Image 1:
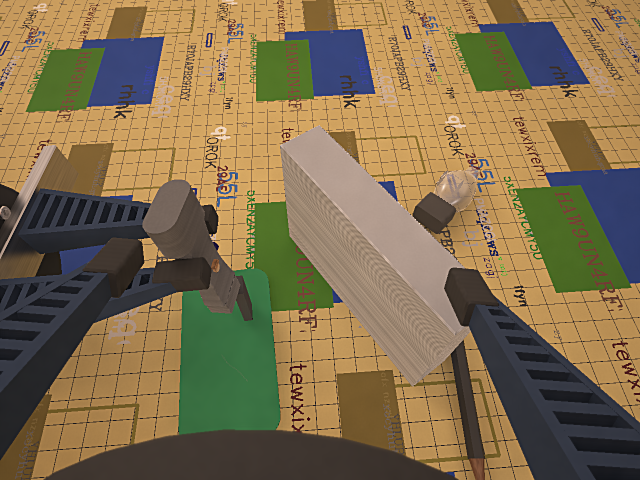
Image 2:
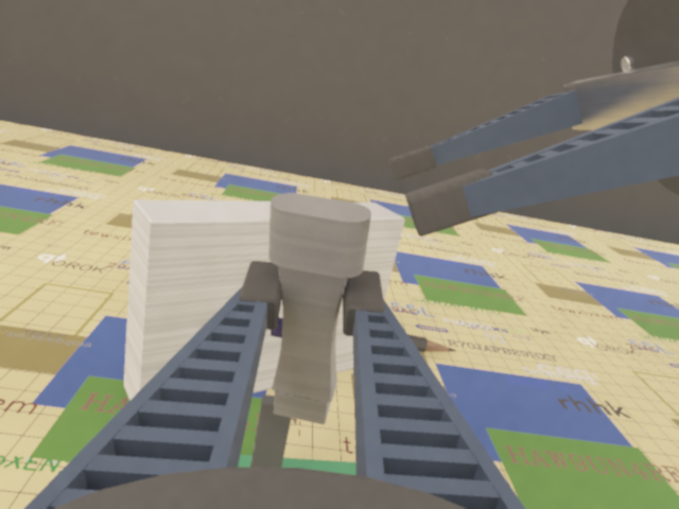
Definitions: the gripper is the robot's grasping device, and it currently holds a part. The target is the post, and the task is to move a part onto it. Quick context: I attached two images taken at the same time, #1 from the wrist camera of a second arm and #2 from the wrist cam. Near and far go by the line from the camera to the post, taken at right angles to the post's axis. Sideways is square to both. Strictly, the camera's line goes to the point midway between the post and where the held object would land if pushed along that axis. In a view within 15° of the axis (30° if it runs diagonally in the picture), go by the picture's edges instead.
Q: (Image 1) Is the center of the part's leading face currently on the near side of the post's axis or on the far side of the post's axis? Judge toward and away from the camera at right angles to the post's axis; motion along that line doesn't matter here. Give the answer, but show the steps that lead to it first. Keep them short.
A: Image 1: leading end at (226, 297), post at (238, 285)
Image 2: leading end at (303, 407), post at (277, 400)
Let g be the gap along the axis, d the offset away from image 1's camera, and s the offset to the right in image 1
s ≈ -6.6 mm
In image 1 it looks -3.2 mm out along the axis: 0.46 g + 0.89 d + 0.03 s = -3.2
In image 2 it looks -0.7 mm out along the axis: 0.79 g - 0.25 d + 0.56 s = -0.7
Solving: g = 2.3 mm, d = -4.6 mm
=> Near side
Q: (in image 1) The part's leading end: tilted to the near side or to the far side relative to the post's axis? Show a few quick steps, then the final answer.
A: If it were straight, the part would be seen about 27° from end-on
It's seen about 35° from end-on
Its upper end leans 35 - 27 = 8° to the far side, so its leading end points to the near side
=> Near side
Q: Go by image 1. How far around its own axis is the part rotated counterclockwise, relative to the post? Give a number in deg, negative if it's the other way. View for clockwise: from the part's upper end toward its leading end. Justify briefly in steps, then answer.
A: Across its leading end, its midline runs from (215, 297) to (236, 298)
Matched to the post, that would run from (215, 300) to (237, 295)
So it's rolled about 16° clockwise
=> -16
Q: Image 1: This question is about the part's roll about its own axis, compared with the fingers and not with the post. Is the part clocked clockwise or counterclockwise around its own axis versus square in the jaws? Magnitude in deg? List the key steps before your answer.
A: Across its leading end, its midline runs from (215, 297) to (236, 298)
Square in the fingers, that would run from (215, 299) to (237, 296)
So it's rolled about 11° clockwise
=> Clockwise, 11°
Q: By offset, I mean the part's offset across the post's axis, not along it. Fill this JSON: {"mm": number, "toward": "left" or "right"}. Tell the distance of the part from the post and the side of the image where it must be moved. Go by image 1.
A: {"mm": 6.6, "toward": "right"}
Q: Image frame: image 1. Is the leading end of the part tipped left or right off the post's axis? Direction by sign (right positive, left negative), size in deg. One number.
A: 5
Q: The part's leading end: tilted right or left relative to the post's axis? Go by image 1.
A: Right
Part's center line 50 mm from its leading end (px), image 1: (178, 222)
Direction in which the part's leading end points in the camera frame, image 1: [0.13, 0.59, 0.80]
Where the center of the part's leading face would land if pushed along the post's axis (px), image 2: (301, 414)
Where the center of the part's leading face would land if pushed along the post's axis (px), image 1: (227, 300)
